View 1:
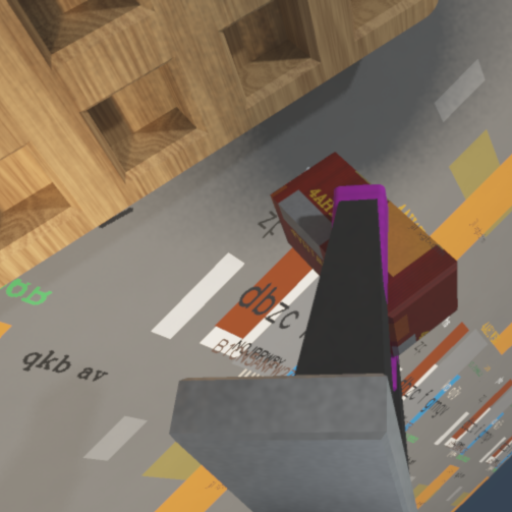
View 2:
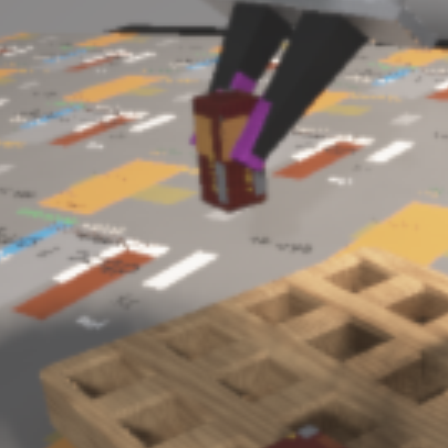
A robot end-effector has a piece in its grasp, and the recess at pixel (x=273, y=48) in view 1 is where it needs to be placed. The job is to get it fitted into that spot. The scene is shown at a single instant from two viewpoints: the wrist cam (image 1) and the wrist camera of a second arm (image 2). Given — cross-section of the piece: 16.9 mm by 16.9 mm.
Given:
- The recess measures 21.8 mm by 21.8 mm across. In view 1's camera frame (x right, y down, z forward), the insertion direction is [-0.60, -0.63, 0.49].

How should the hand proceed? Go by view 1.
Shift the piece 20.3 mm up in the image and 7.7 mm away from the camera. Then slide it straight in.
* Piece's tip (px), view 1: (308, 196)
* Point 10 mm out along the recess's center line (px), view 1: (295, 66)
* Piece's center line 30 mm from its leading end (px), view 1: (395, 282)
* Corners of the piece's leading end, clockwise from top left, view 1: (272, 193), (330, 154), (341, 199), (287, 236)
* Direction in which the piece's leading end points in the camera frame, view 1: [-0.60, -0.62, 0.50]
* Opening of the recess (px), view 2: (198, 337)
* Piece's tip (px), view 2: (234, 202)
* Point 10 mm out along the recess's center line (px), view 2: (195, 312)
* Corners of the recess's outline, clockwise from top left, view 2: (157, 336), (207, 317), (240, 337), (189, 357)
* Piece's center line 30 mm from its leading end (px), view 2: (227, 121)
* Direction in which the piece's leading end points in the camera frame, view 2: [0.06, 0.90, 0.43]
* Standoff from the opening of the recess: 45.5 mm
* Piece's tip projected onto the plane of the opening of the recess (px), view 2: (246, 316)
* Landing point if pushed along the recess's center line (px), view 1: (204, 93)
